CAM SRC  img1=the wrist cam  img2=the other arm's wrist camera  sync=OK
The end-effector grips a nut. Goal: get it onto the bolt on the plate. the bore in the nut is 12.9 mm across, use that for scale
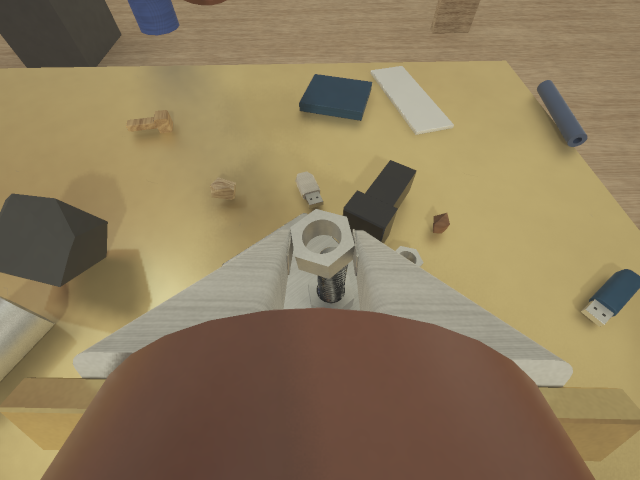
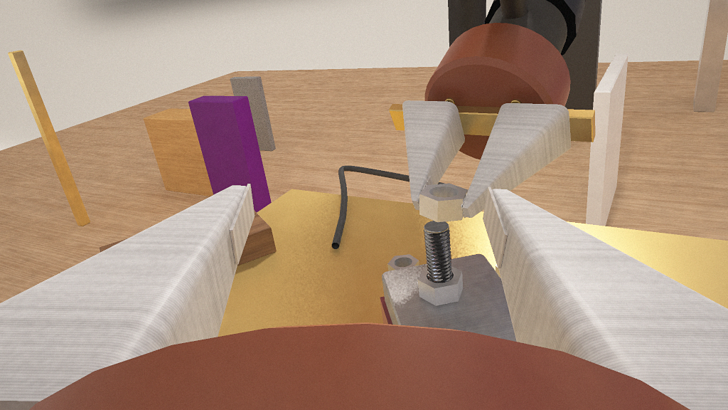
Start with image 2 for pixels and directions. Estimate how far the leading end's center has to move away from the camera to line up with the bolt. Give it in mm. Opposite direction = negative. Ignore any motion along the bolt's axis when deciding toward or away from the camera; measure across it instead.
1.0

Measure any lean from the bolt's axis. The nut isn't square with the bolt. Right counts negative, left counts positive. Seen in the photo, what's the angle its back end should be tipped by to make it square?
5°

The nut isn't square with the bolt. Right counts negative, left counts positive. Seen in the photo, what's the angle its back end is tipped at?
-5°

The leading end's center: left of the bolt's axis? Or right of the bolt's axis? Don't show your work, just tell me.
Right

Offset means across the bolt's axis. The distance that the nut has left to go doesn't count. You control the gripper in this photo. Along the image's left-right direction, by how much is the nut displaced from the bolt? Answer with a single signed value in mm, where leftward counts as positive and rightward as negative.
-3.6 mm

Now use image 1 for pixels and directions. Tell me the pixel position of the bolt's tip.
(332, 259)

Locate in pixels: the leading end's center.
(323, 250)

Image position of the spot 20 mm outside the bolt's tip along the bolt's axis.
(335, 227)

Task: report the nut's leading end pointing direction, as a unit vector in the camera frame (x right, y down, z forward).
[0.06, 0.50, 0.87]

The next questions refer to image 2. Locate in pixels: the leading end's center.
(443, 212)

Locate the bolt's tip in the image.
(436, 225)

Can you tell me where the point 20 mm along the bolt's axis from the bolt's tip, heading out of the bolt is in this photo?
(433, 186)

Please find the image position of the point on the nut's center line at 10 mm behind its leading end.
(443, 192)

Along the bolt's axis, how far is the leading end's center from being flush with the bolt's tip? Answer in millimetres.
7.0 mm

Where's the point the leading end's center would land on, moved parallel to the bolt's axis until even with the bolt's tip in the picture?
(444, 226)

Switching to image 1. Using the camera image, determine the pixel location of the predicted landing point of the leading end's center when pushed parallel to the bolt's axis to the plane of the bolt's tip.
(323, 260)

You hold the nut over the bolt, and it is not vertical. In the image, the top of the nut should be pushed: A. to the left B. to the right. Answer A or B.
B

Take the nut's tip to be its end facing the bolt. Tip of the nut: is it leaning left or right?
Right.
